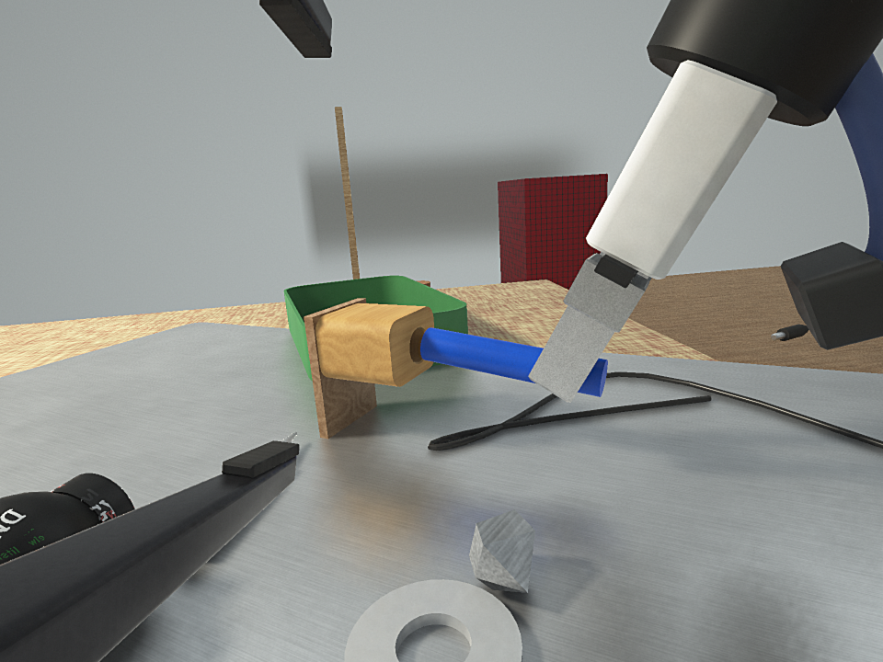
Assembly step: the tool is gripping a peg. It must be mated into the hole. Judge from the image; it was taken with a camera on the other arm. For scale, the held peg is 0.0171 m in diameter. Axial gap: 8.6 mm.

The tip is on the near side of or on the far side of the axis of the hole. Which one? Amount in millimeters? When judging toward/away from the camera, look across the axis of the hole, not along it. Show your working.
Tip at (428, 343), hole at (419, 345)
Gap along the axis ≈ 8.6 mm
Pushed straight in, it lands at (413, 342)
Its miss has a component of 5.5 px to the near side
Scale that way ≈ 0.94 px/mm
Offset = 5.5 / 0.94 = 5.9 mm
Answer: near side, 5.9 mm
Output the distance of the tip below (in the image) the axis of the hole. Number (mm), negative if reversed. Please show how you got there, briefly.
Tip at (428, 343), hole at (419, 345)
Gap along the axis ≈ 8.6 mm
Pushed straight in, it lands at (413, 342)
Its miss has a component of 2.5 px toward the top of the picture
Scale that way ≈ 1.89 px/mm
Offset = 2.5 / 1.89 = 1.3 mm
Answer: -1.3
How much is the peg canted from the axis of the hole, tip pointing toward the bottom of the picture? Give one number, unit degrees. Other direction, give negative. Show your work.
Tip at (428, 343)
50 mm back along its center line: (521, 362)
If it were straight, that would be at (520, 351)
The difference has a component of 10.4 px toward the bottom of the picture
At about 2.11 px/mm, that's 10.4 / 2.11 = 4.9 mm
Its tail end leans asin(4.9 / 50) = 6° that way, so its tip points toward the top of the picture
Answer: -6
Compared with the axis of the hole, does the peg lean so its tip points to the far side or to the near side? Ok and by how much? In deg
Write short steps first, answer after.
If it were straight, the peg would be seen about 61° from end-on
It's seen about 65° from end-on
Its tail end leans 65 - 61 = 4° to the far side, so its tip points to the near side
Answer: near side, 4°
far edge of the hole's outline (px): (427, 346)
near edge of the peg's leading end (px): (420, 343)
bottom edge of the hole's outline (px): (417, 362)
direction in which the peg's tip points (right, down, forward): [-0.90, -0.17, 0.41]
